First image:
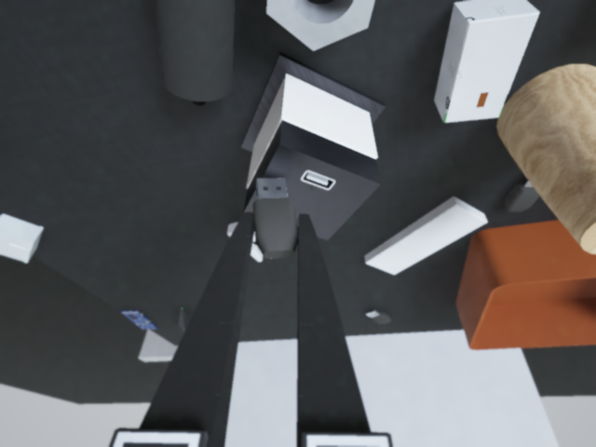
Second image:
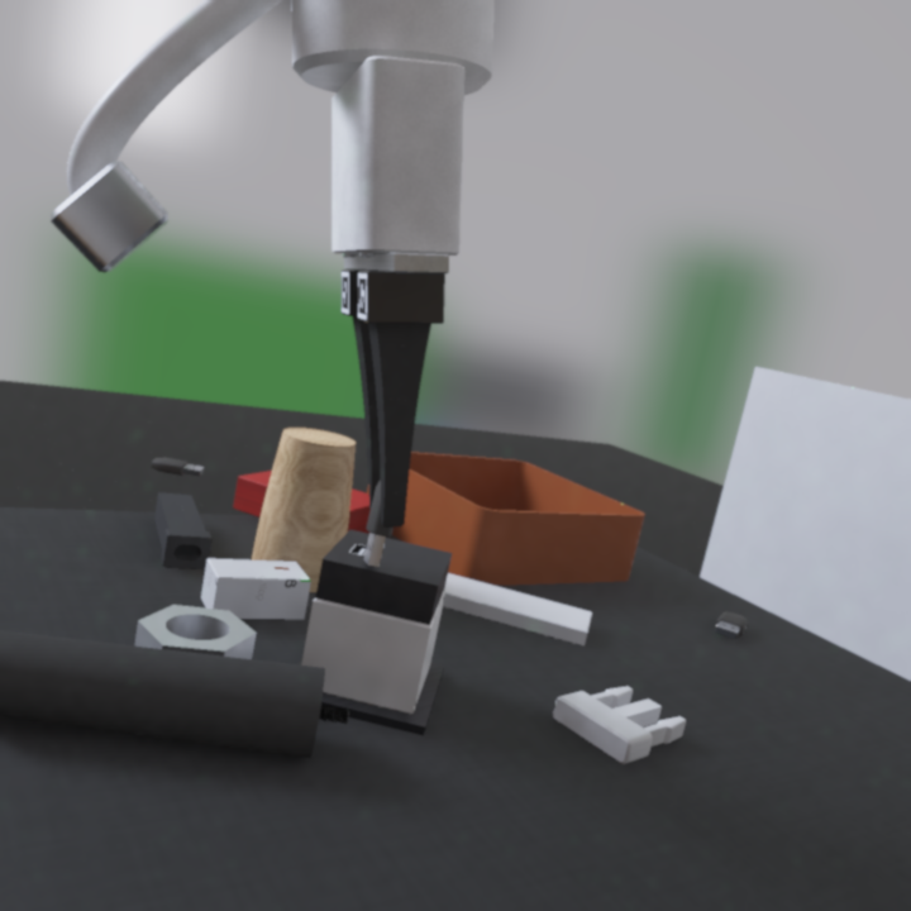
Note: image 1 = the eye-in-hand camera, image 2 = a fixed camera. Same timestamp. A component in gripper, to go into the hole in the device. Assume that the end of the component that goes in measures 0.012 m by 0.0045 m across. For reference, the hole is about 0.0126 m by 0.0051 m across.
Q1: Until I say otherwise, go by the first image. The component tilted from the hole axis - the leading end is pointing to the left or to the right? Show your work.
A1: Leading end at (270, 181)
30 mm back along its center line: (277, 243)
If it were straight, that would be at (263, 239)
The difference has a component of 13.8 px to the right
At about 2.76 px/mm, that's 13.8 / 2.76 = 5.0 mm
Its tail end leans asin(5.0 / 30) = 10° that way, so its leading end points to the left
=> Left
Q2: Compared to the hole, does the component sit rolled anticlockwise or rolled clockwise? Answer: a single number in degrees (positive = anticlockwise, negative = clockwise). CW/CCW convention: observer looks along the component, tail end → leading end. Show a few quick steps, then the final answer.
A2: Across its leading end, its midline runs from (256, 181) to (284, 181)
Matched to the hole, that would run from (256, 178) to (283, 184)
So it's rolled about 18° anticlockwise
=> 18
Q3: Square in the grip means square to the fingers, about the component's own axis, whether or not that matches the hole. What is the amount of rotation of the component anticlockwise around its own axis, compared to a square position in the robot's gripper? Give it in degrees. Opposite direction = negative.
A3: -6
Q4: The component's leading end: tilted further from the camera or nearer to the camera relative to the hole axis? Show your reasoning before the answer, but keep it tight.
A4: If it were straight, the component would be seen about 44° from end-on
It's seen about 49° from end-on
Its tail end leans 49 - 44 = 5° further from the camera, so its leading end points nearer to the camera
=> Nearer
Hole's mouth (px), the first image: (318, 180)
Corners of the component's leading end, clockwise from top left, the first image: (256, 177), (285, 177), (284, 184), (255, 185)
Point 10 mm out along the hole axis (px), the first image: (318, 197)
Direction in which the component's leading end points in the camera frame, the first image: [-0.14, -0.83, 0.54]
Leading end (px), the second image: (371, 563)
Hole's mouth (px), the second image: (359, 549)
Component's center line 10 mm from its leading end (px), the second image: (377, 538)
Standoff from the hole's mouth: 1.3 mm
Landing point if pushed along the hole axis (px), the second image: (370, 566)
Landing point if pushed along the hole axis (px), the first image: (270, 179)
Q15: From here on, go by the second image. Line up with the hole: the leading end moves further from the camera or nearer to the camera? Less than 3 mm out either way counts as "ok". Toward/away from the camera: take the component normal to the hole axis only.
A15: Further
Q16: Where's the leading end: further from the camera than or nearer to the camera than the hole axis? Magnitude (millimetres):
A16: 19.2 mm nearer
